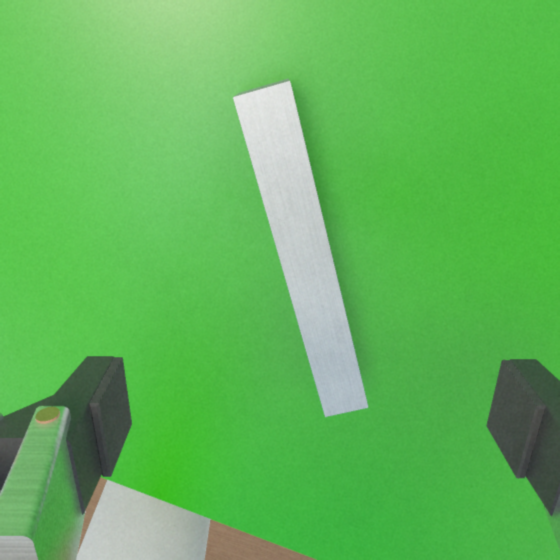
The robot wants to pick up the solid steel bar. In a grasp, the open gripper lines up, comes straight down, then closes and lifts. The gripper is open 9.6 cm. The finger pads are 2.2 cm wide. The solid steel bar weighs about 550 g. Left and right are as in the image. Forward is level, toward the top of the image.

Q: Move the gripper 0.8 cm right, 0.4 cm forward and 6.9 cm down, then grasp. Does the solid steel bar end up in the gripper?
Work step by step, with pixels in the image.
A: Open fingertips: [197, 271] and [444, 273]
Their height above the table: 2.8 cm
Way in: clear.
Between the pads: nothing. They close 0.3 cm short of it.
Answer: No.
